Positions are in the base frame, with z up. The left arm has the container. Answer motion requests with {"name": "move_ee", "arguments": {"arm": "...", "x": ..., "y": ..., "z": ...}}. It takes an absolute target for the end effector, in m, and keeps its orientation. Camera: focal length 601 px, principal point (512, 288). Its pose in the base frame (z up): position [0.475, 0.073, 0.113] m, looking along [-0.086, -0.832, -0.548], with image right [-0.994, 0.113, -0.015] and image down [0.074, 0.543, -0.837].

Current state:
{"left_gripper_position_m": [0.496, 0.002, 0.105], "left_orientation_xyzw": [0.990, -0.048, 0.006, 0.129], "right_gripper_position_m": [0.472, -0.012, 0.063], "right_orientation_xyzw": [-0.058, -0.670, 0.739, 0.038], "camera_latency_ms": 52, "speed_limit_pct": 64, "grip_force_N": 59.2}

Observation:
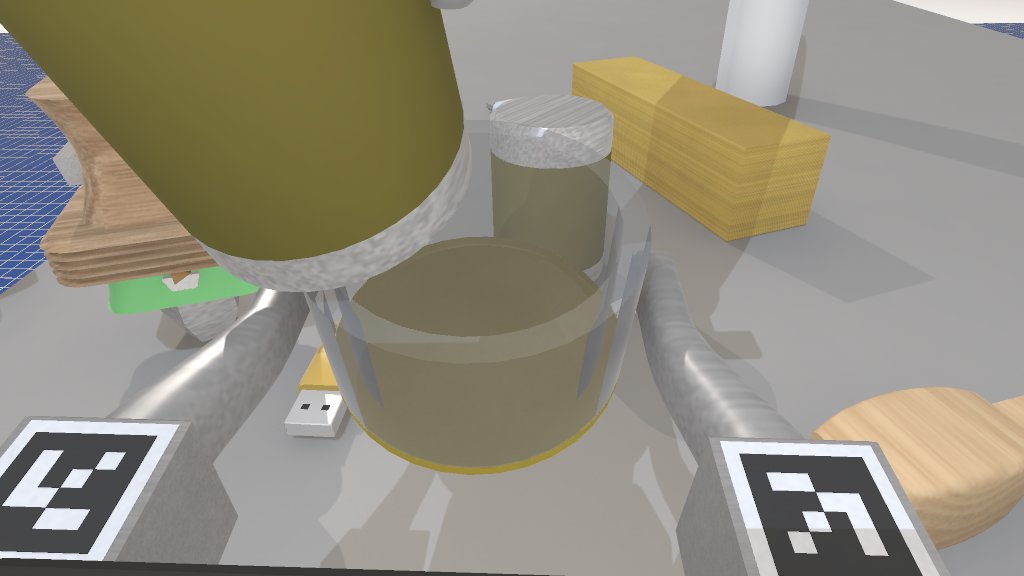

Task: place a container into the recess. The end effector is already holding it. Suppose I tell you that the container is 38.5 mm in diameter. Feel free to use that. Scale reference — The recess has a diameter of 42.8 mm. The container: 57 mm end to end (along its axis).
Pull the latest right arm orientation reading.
[-0.058, -0.670, 0.739, 0.038]
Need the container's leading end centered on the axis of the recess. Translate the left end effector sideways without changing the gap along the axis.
{"name": "move_ee", "arguments": {"arm": "left", "x": 0.478, "y": 0.007, "z": 0.104}}
